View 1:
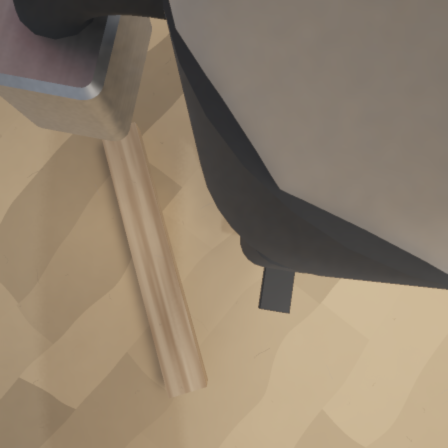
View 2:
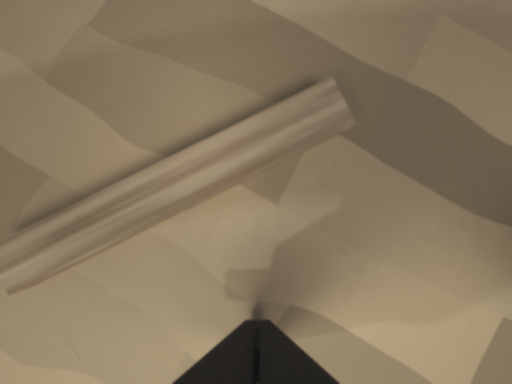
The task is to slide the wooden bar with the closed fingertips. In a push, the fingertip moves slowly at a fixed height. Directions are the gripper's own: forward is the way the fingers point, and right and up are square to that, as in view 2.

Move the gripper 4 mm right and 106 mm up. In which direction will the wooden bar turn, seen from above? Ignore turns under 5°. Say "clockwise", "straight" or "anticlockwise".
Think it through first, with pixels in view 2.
The push goes from (257, 336) to (262, 116).
In view 2, it goes mostly up.
The center of mass is at (175, 186).
The push's line passes right of the center of mass.
Pushing up, right of the center of mass, turns it counterclockwise.
Answer: anticlockwise

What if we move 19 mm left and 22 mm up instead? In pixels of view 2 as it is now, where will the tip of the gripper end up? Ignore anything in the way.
(216, 290)

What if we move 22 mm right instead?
(304, 335)

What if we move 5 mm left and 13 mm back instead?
(246, 348)
